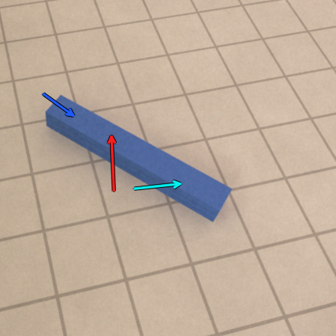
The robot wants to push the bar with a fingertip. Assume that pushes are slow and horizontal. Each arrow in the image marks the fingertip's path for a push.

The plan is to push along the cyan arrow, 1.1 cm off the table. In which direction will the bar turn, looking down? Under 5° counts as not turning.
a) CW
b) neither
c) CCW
c
